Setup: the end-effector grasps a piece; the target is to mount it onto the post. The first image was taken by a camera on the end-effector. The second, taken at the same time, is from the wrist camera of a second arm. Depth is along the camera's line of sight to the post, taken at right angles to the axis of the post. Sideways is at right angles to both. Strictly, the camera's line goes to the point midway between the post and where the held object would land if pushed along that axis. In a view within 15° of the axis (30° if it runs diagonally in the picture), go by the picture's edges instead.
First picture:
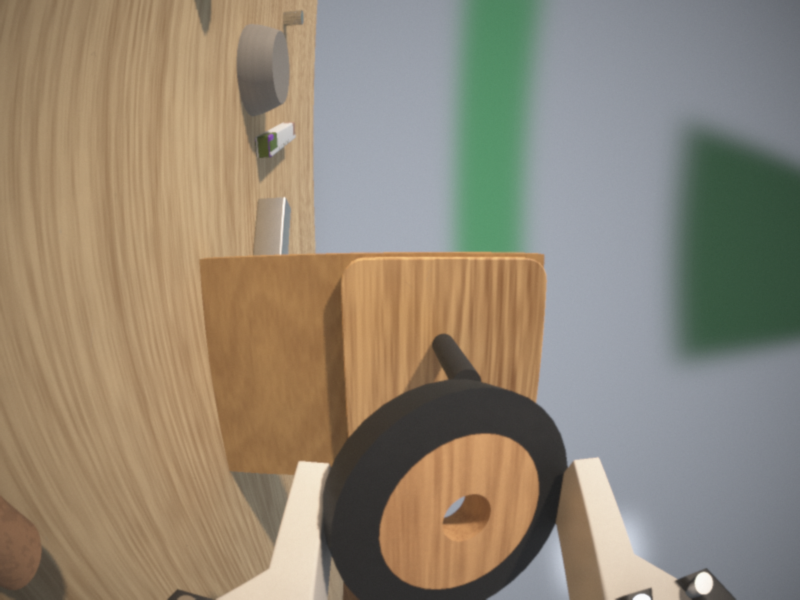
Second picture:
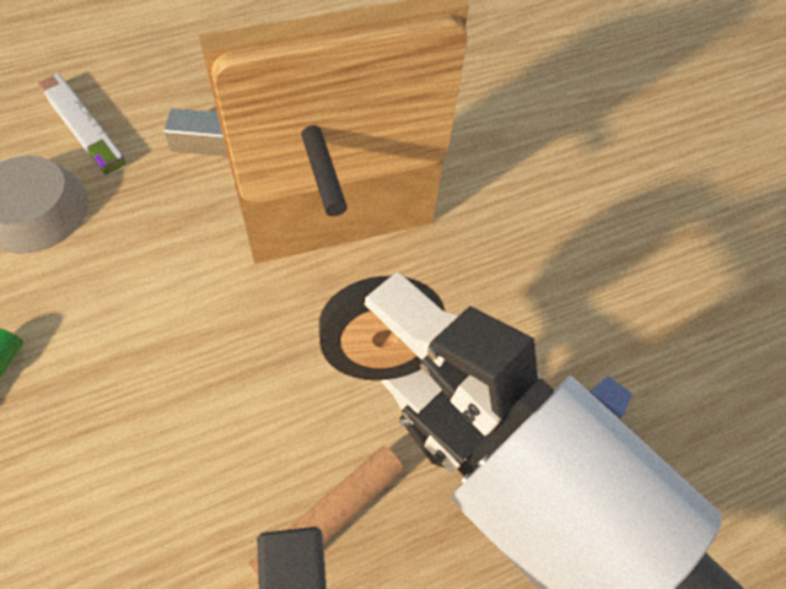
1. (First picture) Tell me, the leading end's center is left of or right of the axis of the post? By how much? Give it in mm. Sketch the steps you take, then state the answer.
Leading end at (443, 497), post at (467, 383)
Gap along the axis ≈ 48.0 mm
Pushed straight on, it lands at (418, 403)
Its miss has a component of 52.8 px left
Scale that way ≈ 3.12 px/mm
Offset = 52.8 / 3.12 = 16.9 mm
Final answer: left, 16.9 mm
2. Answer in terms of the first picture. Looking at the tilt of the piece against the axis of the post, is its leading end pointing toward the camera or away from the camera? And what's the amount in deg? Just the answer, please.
away, 3°
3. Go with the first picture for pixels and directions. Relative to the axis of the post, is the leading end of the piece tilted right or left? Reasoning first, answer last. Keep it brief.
Leading end at (443, 497)
10 mm back along its center line: (467, 518)
If it were straight, that would be at (452, 528)
The difference has a component of 17.7 px right
At about 5.24 px/mm, that's 17.7 / 5.24 = 3.4 mm
Its tail end leans asin(3.4 / 10) = 20° that way, so its leading end points left
Final answer: left
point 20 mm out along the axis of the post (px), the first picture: (483, 410)
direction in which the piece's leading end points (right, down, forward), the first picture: [-0.36, 0.01, 0.93]
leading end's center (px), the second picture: (382, 321)
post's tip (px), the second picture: (336, 209)
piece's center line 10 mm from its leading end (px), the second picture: (385, 339)
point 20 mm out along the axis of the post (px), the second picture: (349, 248)
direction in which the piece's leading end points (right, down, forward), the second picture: [-0.12, -0.68, 0.72]
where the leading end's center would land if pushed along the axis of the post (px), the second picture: (351, 227)
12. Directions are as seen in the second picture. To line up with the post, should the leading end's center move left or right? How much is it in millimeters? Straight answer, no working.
left, 3.5 mm
